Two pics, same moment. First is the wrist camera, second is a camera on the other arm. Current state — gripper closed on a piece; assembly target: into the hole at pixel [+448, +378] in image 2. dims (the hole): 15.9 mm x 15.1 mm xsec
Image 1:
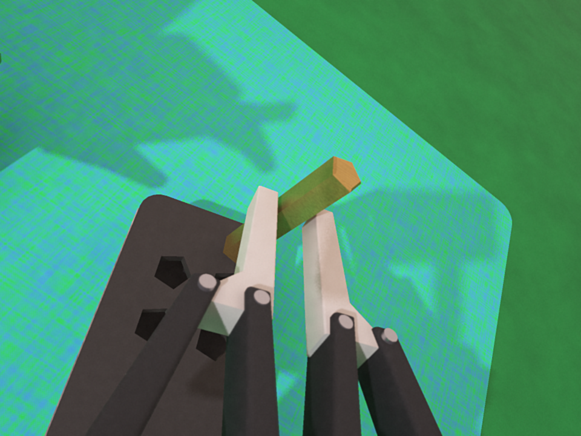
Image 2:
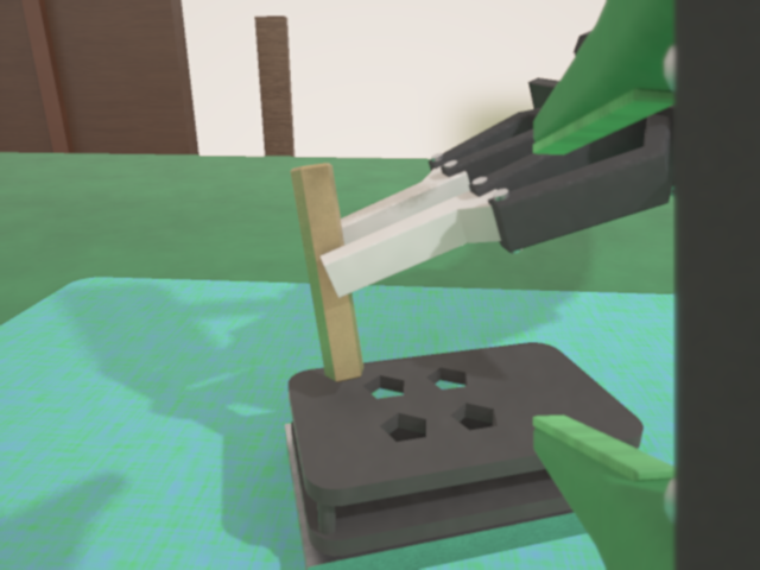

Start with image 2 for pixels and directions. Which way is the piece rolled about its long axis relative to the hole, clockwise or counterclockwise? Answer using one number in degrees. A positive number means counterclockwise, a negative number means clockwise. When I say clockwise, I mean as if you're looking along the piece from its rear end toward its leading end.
0
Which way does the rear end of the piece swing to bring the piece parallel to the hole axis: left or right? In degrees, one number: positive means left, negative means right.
-9
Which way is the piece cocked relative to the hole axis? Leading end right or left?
right
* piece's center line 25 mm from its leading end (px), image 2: [334, 306]
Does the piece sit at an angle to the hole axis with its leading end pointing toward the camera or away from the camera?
toward
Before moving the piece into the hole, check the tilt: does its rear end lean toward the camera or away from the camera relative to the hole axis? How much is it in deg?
10 deg away
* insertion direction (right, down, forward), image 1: [-0.43, 0.42, 0.80]
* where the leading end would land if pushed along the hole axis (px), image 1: [229, 256]
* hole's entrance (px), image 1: [214, 340]
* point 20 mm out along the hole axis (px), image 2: [451, 330]
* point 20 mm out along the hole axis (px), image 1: [228, 331]
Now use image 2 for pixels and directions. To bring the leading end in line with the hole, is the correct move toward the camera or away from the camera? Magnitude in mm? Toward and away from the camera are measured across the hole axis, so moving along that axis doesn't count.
13.6 mm away
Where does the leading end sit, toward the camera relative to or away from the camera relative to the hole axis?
toward
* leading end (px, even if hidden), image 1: [234, 250]
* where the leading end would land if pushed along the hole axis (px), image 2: [346, 395]
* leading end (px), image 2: [346, 375]
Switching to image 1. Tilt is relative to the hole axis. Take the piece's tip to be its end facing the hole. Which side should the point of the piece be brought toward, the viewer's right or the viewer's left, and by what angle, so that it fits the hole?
The viewer's right, 13°
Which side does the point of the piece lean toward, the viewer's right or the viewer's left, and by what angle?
The viewer's left, 13°
